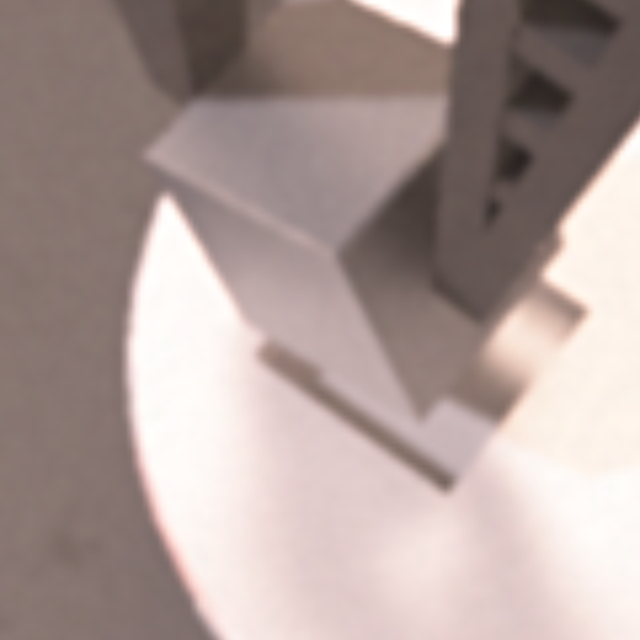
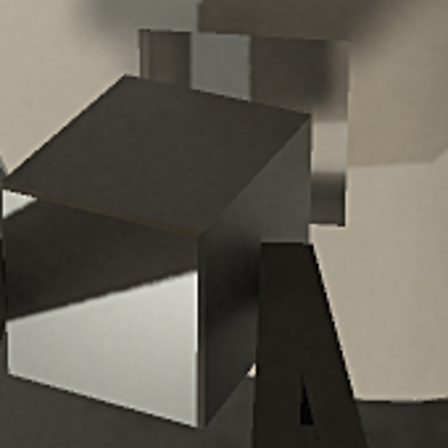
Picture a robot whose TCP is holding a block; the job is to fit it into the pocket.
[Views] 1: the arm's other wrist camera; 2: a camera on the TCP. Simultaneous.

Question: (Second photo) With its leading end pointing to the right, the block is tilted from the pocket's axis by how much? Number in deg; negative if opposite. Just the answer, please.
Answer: +17
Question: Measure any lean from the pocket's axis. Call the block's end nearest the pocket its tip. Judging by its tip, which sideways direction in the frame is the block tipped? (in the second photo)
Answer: Right
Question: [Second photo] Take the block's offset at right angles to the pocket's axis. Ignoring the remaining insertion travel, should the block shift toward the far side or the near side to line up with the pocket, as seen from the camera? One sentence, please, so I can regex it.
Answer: It should shift toward the near side.
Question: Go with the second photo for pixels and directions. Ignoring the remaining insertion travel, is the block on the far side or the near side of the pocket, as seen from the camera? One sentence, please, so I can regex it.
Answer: It is on the far side.
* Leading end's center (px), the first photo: [404, 287]
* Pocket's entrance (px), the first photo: [423, 333]
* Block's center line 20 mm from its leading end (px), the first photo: [326, 120]
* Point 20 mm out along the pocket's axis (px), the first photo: [415, 224]
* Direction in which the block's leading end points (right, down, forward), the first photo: [0.23, 0.51, 0.83]
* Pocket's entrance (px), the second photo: [243, 129]
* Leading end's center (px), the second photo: [218, 183]
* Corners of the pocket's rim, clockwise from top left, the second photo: [138, 28], [349, 41], [344, 226], [141, 212]
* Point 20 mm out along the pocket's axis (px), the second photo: [211, 249]
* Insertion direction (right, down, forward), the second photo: [0.10, -0.36, 0.93]
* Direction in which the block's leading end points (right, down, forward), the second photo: [0.39, -0.32, 0.86]
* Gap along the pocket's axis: 8.6 mm
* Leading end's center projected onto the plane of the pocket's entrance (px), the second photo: [232, 134]
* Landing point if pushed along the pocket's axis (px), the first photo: [408, 331]
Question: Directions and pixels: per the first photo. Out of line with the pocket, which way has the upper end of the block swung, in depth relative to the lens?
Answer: Away from the lens
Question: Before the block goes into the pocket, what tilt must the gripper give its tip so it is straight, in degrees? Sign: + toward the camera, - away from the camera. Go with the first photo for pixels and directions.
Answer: -12°
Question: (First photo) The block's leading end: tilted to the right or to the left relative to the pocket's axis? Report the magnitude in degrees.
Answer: Right, 12 degrees
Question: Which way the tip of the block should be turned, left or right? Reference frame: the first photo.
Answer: It should be turned to the left.
